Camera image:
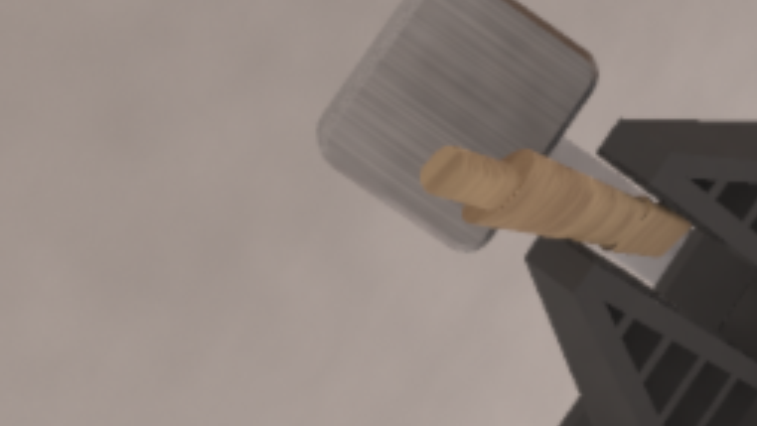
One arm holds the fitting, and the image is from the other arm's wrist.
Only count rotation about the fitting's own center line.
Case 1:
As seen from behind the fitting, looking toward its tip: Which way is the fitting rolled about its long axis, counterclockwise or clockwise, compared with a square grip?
Counterclockwise

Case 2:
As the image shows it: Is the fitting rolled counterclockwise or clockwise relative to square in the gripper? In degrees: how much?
Clockwise, 14.1°

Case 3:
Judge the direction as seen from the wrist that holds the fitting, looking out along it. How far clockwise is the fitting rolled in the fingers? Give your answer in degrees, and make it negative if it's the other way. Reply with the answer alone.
-14.1

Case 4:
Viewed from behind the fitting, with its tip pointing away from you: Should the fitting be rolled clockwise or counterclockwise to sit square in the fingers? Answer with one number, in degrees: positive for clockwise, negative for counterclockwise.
14.1
